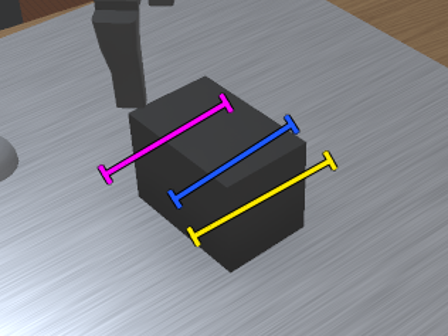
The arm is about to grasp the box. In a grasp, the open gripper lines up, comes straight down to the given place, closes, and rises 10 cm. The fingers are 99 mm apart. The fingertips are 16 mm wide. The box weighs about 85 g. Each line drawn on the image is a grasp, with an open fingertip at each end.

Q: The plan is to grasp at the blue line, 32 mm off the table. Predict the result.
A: It's held firmly, and lifts cleanly.
